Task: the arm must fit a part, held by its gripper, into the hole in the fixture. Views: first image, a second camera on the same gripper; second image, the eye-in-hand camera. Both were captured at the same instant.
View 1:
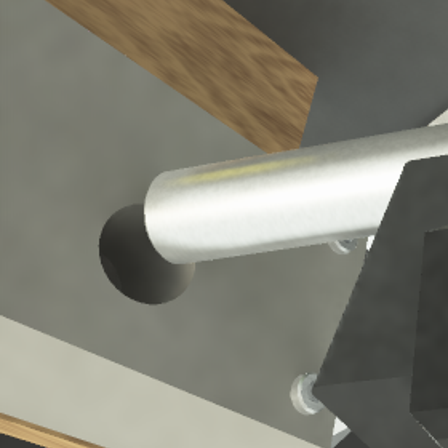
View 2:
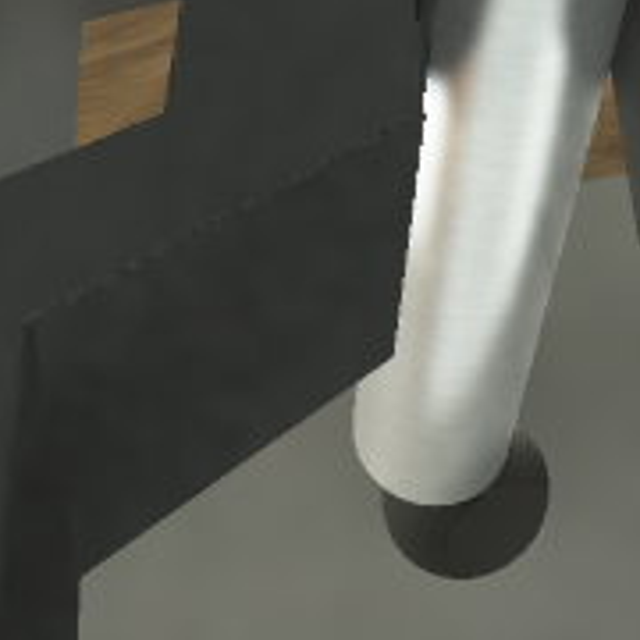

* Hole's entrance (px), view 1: (149,253)
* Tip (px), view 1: (170,218)
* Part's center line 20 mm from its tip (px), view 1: (337,191)
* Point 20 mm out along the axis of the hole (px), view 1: (268,195)
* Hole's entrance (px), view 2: (464,491)
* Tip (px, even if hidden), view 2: (430,434)
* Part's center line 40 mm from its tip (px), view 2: (493,85)
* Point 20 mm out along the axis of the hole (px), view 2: (371,376)
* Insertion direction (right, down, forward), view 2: [0.37, 0.57, 0.74]
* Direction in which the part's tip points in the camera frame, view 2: [0.00, 0.64, 0.77]
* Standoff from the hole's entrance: 4 mm
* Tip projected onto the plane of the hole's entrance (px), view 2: (446,456)
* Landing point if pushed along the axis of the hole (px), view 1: (149,229)
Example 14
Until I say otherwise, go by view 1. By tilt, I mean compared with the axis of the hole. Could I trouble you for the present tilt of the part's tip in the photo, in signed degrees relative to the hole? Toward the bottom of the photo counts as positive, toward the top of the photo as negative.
-16°
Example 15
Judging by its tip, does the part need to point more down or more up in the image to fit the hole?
down
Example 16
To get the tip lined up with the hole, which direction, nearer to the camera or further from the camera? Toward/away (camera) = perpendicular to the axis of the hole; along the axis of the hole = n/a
Nearer
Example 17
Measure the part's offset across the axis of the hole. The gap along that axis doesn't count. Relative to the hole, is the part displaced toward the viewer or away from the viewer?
Away from the viewer
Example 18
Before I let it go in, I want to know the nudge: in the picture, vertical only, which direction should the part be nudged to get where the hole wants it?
Down
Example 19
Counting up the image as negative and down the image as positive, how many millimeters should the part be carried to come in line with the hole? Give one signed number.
+2 mm
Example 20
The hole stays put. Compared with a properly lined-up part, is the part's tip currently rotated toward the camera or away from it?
The tip is rotated 15° toward the camera.
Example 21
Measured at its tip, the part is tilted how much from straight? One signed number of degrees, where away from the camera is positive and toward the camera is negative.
-15°
